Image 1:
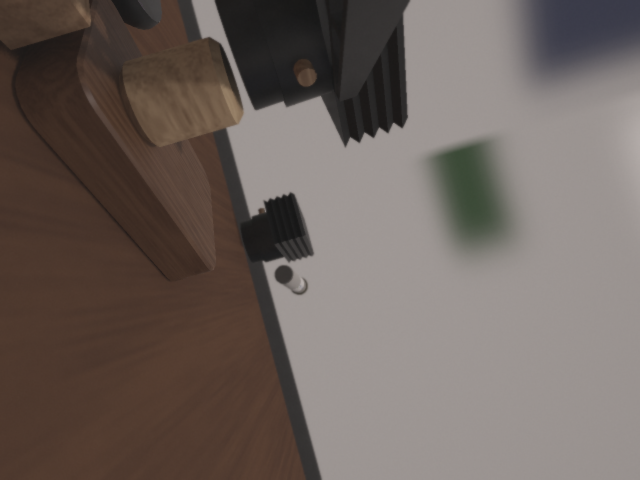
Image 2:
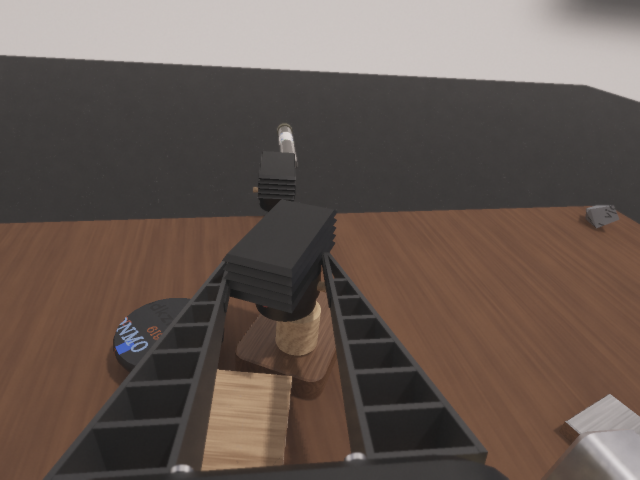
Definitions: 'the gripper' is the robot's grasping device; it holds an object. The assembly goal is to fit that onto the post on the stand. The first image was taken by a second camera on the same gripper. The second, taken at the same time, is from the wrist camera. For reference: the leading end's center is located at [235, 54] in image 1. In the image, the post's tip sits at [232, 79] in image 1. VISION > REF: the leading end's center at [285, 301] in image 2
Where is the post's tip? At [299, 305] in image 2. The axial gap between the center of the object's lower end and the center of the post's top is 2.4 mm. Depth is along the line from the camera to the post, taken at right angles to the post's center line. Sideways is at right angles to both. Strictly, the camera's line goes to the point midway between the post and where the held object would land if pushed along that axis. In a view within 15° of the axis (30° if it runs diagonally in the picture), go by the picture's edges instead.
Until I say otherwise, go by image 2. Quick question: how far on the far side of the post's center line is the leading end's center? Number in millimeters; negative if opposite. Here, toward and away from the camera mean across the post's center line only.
-0.7
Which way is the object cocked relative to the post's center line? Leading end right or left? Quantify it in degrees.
3 degrees right
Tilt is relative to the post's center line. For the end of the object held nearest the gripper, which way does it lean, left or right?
left
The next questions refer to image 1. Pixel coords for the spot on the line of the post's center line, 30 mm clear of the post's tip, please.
[345, 46]
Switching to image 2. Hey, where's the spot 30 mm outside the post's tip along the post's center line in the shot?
[303, 254]
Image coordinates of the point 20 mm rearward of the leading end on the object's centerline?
[285, 267]
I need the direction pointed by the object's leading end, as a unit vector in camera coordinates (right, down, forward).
[-0.04, 0.85, 0.52]
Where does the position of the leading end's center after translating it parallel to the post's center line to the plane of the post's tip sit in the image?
[285, 305]
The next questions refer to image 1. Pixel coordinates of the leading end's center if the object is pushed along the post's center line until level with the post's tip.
[226, 57]
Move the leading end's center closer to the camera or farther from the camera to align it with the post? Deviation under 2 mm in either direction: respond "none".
closer
